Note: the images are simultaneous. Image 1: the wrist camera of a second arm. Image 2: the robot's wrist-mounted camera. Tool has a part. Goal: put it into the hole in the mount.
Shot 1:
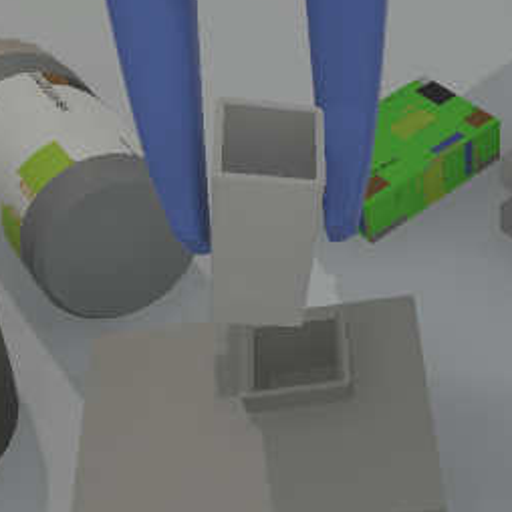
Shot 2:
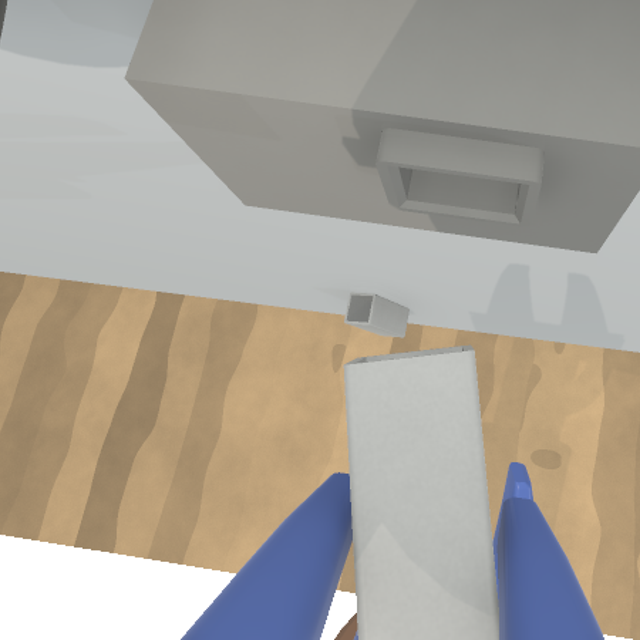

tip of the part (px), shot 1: x=257, y=287
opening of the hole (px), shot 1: x=294, y=350
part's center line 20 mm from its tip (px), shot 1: x=262, y=229
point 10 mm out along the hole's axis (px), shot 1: x=287, y=322
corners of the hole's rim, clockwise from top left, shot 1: x=252, y=324, x=333, y=314, x=338, y=376, x=253, y=387
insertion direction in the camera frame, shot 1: [0.04, 0.61, 0.79]
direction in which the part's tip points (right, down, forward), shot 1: [-0.22, 0.49, 0.84]
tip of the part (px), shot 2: x=412, y=354
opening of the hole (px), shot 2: x=459, y=197
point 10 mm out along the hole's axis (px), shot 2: x=450, y=253
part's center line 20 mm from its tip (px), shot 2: x=421, y=485
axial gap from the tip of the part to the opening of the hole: 27 mm
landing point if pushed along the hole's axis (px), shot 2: x=438, y=200
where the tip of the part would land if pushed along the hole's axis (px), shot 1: x=279, y=363

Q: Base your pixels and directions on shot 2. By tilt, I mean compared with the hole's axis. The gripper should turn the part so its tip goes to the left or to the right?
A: So the tip goes to the right.

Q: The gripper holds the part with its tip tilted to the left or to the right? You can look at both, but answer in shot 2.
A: The tip is tilted to the left.

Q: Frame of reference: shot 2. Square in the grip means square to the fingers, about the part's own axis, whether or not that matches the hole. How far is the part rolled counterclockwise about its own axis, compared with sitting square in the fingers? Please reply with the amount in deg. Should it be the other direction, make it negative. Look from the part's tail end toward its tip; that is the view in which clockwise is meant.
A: -1

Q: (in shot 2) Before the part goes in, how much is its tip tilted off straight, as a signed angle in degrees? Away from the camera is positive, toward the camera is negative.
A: -8°

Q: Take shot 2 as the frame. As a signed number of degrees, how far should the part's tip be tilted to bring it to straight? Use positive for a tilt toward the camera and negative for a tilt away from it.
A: -8°

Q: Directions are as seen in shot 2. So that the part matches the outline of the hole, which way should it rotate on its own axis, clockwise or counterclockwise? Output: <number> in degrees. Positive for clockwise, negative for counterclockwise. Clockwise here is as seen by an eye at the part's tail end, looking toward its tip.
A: -2

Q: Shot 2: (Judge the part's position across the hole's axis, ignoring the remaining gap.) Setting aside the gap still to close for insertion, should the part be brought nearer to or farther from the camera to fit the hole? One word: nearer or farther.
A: nearer

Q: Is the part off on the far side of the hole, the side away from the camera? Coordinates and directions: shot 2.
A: Yes

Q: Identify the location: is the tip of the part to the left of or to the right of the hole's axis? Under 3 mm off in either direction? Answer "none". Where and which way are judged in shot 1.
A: left

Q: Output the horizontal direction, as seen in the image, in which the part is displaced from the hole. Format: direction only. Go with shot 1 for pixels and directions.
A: left

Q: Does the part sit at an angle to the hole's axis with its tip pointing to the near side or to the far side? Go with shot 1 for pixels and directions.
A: far side

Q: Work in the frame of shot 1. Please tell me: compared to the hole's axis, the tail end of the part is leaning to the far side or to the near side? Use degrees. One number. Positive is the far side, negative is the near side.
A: -11
